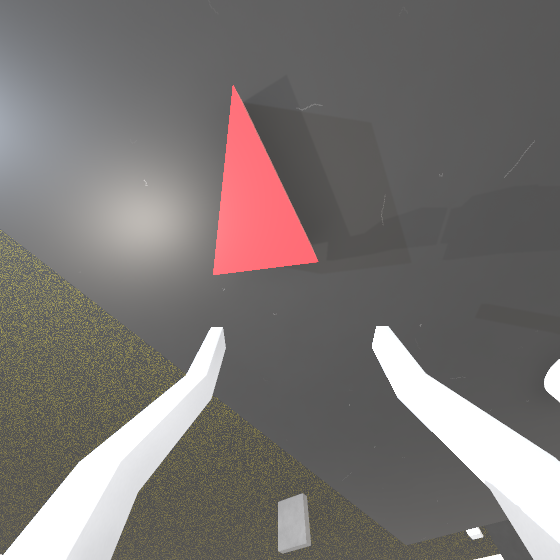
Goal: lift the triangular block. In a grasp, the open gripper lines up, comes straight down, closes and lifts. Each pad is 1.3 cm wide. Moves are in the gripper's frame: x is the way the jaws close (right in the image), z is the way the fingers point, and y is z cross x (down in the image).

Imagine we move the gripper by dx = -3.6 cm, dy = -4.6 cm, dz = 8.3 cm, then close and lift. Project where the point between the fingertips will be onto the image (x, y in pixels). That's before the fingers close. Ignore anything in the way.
(241, 210)

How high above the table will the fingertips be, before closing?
0.4 cm

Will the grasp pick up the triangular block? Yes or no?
No
